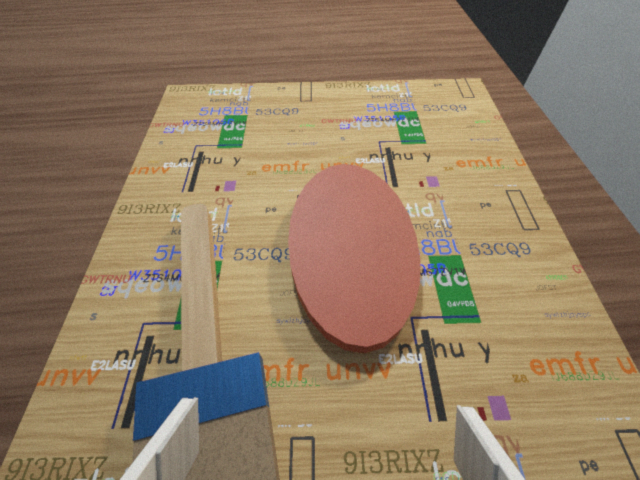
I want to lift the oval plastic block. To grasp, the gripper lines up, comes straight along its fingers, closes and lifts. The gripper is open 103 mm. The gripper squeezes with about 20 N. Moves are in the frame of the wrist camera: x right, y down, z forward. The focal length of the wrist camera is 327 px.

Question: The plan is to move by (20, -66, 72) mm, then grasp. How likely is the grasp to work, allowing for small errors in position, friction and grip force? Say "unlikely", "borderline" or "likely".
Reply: borderline
